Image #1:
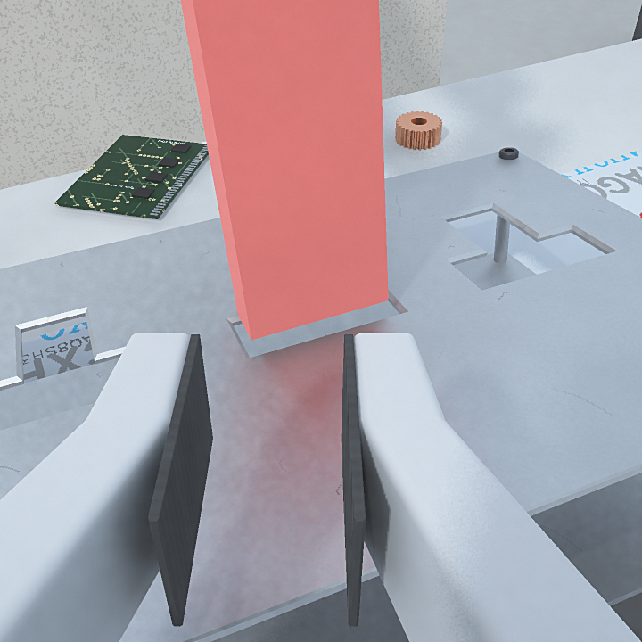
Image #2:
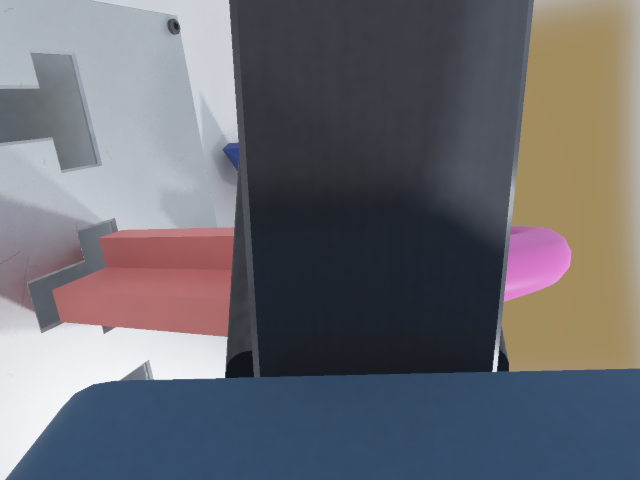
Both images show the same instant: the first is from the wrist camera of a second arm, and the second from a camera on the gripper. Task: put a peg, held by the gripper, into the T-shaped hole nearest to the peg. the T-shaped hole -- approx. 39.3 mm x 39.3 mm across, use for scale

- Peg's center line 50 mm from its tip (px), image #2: [207, 292]
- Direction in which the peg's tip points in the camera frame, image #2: [-0.91, 0.01, 0.42]
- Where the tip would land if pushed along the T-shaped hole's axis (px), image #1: [298, 298]
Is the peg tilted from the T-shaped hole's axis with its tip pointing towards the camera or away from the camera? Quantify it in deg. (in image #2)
0°
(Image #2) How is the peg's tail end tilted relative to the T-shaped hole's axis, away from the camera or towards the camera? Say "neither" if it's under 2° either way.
neither
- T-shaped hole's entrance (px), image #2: [84, 285]
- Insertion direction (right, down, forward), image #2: [-0.91, 0.02, 0.42]
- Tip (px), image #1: [297, 285]
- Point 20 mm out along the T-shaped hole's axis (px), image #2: [125, 287]
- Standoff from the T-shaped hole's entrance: 3.7 mm
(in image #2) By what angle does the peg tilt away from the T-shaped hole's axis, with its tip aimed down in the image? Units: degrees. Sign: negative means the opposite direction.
0
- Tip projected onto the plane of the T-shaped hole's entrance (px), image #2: [90, 287]
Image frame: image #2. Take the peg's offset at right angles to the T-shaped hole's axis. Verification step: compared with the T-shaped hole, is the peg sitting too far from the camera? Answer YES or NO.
YES
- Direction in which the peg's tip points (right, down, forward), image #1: [0.09, 0.82, 0.57]
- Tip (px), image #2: [97, 287]
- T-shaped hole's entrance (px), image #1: [300, 293]
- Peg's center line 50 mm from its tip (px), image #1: [273, 86]
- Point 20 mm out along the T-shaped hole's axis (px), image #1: [293, 223]
